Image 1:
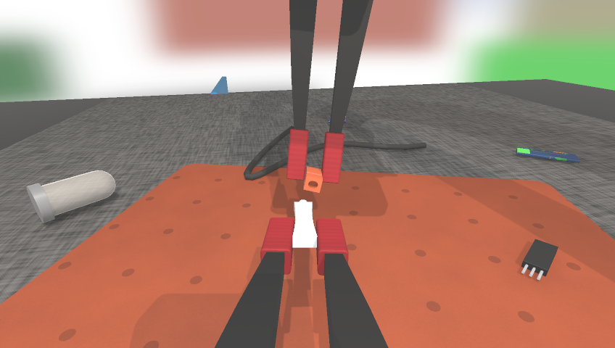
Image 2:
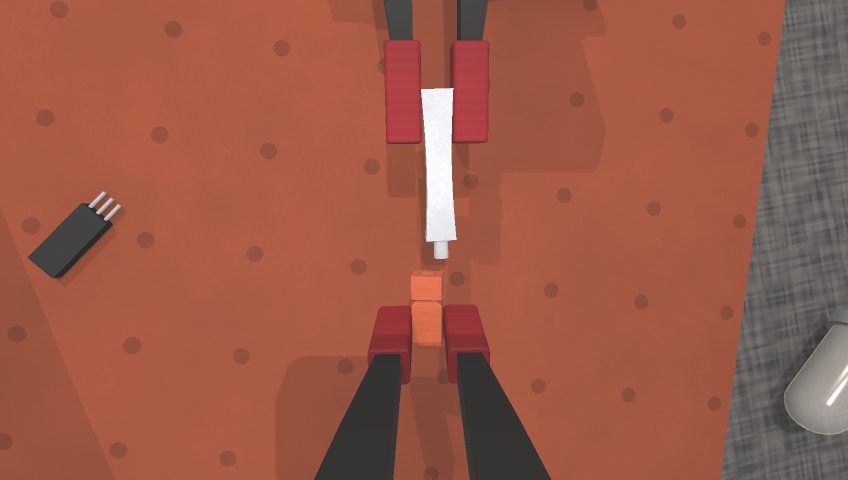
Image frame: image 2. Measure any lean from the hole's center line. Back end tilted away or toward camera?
toward
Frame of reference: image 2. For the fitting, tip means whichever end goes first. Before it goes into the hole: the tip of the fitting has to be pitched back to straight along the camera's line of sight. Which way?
Toward the lens
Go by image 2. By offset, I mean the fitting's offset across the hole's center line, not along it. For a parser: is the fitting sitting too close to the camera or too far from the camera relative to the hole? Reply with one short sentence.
It is too far from the camera.
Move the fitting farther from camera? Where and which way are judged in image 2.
No
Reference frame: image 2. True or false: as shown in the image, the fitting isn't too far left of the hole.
True
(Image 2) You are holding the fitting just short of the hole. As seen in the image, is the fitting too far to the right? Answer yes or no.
Yes
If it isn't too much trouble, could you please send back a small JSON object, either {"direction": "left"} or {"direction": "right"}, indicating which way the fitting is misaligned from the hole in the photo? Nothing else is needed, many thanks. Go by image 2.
{"direction": "right"}
